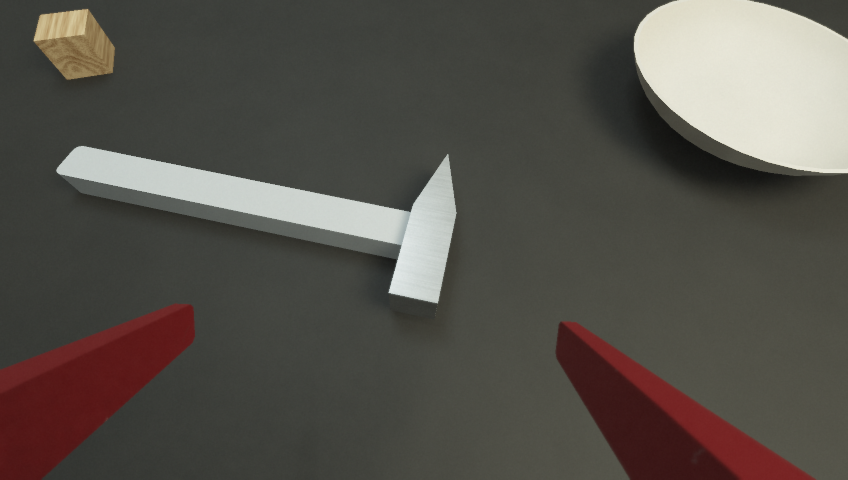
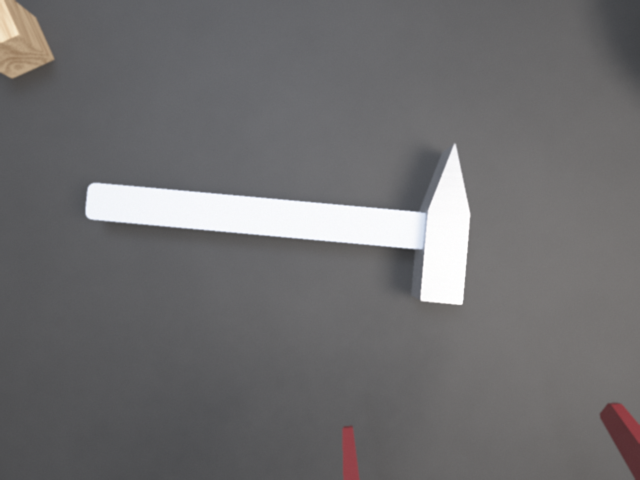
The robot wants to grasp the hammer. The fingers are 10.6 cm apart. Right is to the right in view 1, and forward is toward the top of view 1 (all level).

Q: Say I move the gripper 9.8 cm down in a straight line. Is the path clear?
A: No.
